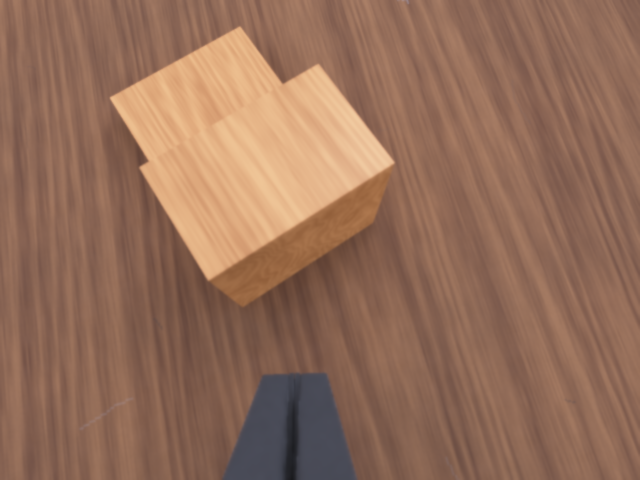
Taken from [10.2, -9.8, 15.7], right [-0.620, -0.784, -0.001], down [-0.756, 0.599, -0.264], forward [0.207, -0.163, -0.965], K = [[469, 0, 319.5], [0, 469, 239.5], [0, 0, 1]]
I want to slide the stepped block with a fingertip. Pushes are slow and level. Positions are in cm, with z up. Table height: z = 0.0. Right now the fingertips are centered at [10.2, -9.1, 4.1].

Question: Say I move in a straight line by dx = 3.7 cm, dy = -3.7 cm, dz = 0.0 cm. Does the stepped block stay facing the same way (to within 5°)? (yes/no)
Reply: no
